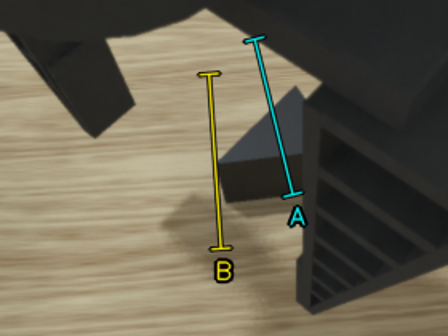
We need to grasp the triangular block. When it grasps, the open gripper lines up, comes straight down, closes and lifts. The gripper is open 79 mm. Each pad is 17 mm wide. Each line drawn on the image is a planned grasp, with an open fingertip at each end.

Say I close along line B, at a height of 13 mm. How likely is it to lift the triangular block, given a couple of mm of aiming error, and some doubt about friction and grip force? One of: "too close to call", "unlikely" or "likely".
likely
